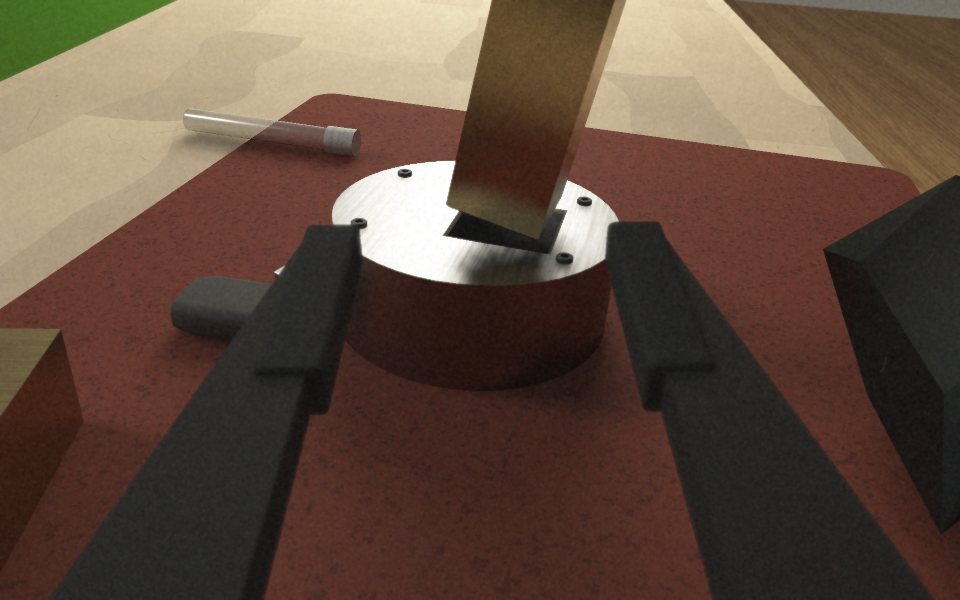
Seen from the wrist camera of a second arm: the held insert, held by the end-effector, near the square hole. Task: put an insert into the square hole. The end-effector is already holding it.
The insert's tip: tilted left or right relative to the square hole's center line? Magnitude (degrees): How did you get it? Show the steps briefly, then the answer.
Tip at (504, 203)
50 mm back along its center line: (547, 53)
If it were straight, that would be at (518, 42)
The difference has a component of 29.0 px right
At about 3.55 px/mm, that's 29.0 / 3.55 = 8.2 mm
Its back end leans asin(8.2 / 50) = 9° that way, so its tip points left
Answer: Left, 9°
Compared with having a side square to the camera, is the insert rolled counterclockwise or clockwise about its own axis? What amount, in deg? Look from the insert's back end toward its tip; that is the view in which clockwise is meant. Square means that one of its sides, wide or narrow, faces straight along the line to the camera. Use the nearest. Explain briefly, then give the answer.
Across its tip, its midline runs from (464, 188) to (545, 219)
Square to the camera, that would run from (462, 191) to (547, 215)
So it's rolled about 9° clockwise
Answer: Clockwise, 9°
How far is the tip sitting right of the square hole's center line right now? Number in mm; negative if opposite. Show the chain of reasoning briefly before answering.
Tip at (504, 203), square hole at (507, 222)
Gap along the axis ≈ 7.7 mm
Pushed straight in, it lands at (503, 225)
Its miss has a component of 4.0 px left
Scale that way ≈ 3.1 px/mm
Offset = 4.0 / 3.1 = 1.3 mm
Answer: -1.3
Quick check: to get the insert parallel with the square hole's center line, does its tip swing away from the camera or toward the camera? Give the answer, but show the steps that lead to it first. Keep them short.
If it were straight, the insert would be seen about 66° from end-on
It's seen about 60° from end-on
Its back end leans 66 - 60 = 6° toward the camera, so its tip points away from the camera
Answer: Toward
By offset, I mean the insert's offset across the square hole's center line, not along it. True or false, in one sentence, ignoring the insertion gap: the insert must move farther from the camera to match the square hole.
True, it must move farther from the camera.
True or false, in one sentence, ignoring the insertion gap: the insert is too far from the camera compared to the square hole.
False, it is not too far from the camera.
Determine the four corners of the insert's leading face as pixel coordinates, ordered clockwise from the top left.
(478, 171), (556, 200), (534, 239), (449, 207)
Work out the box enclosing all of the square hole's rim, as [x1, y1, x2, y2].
[445, 196, 564, 252]
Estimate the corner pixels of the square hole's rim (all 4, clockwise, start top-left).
(471, 196), (564, 210), (547, 252), (445, 235)
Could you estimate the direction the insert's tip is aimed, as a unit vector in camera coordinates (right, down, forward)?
[-0.22, 0.77, 0.60]
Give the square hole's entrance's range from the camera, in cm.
26.1 cm
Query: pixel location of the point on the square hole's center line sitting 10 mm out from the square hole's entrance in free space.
(509, 194)
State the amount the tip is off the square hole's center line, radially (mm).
3.0 mm
